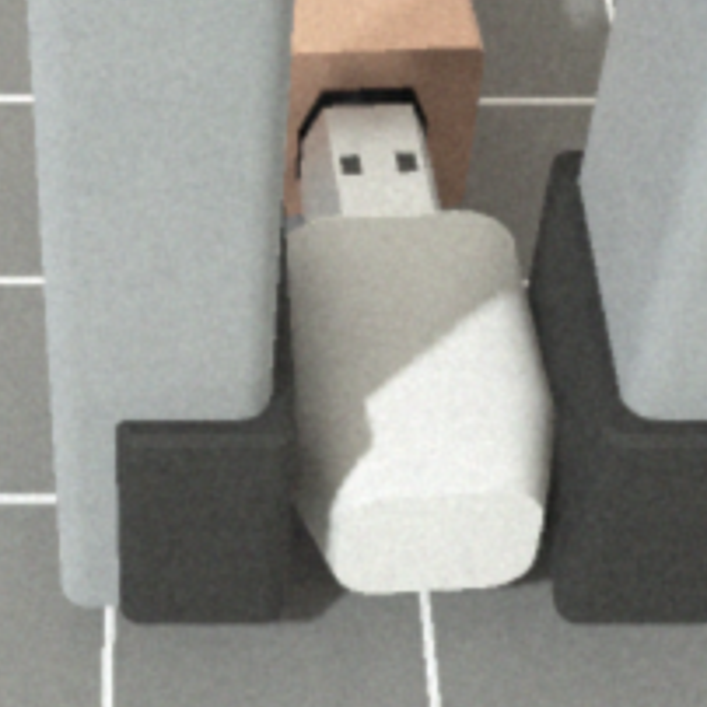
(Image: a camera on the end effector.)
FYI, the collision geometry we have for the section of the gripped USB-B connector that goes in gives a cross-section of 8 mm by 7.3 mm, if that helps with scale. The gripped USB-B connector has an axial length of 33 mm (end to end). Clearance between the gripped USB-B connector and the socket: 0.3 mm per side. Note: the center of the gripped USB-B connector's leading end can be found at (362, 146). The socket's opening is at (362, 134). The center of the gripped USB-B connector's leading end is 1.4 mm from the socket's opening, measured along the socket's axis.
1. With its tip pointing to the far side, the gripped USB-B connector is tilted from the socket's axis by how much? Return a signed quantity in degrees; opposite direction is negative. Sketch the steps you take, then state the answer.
Tip at (362, 146)
30 mm back along its center line: (430, 505)
If it were straight, that would be at (430, 505)
The difference has a component of 0.0 px to the near side
At about 10.74 px/mm, that's 0.0 / 10.74 = 0.0 mm
Its tail end leans asin(0.0 / 30) = 0° that way
Final answer: 0

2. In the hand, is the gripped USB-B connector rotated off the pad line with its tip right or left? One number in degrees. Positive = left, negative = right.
4

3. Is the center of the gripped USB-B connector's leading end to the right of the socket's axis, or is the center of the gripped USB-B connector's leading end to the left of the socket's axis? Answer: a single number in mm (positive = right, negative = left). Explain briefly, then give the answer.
Tip at (362, 146), socket at (362, 134)
Gap along the axis ≈ 1.4 mm
Pushed straight in, it lands at (360, 132)
Its miss has a component of 2.3 px left
Scale that way ≈ 15.24 px/mm
Offset = 2.3 / 15.24 = 0.2 mm
Final answer: -0.2

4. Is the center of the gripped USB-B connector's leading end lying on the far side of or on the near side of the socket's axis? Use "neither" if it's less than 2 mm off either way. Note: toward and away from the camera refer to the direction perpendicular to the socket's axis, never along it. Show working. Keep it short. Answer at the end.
Tip at (362, 146), socket at (362, 134)
Gap along the axis ≈ 1.4 mm
Pushed straight in, it lands at (360, 132)
Its miss has a component of 2.7 px to the near side
Scale that way ≈ 11.19 px/mm
Offset = 2.7 / 11.19 = 0.2 mm
Final answer: neither

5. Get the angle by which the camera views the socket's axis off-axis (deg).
43°
